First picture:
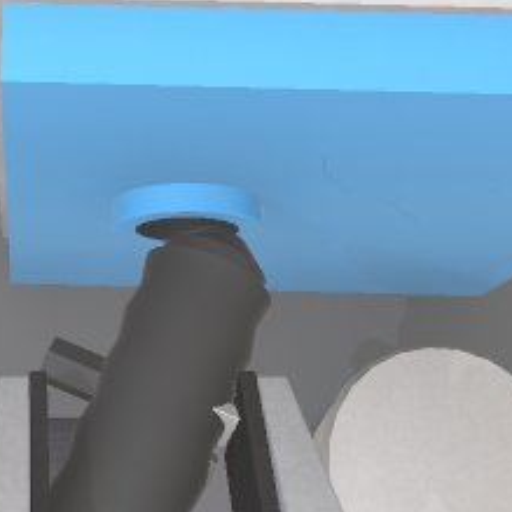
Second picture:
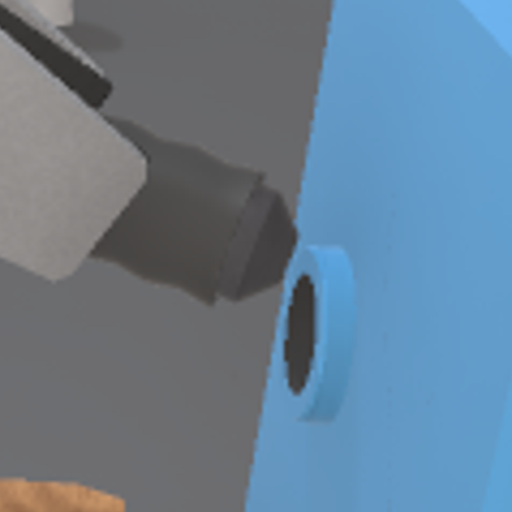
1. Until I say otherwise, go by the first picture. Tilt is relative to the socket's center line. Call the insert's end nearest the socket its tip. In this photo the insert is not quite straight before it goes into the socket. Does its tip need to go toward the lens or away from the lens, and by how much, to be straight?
Toward the lens, 14°

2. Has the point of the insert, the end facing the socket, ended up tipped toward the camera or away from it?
Away from it

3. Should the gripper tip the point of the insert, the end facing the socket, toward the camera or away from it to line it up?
Toward the camera

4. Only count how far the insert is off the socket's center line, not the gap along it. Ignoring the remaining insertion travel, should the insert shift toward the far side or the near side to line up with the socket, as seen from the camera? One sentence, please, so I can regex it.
It should shift toward the far side.

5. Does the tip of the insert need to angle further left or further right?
Further left

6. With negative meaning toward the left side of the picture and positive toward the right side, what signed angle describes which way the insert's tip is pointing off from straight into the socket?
+21°

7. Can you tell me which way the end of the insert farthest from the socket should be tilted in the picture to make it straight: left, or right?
Right

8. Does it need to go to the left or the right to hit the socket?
left

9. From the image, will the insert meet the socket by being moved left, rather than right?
Yes

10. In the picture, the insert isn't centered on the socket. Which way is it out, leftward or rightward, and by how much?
Rightward, 4.7 mm
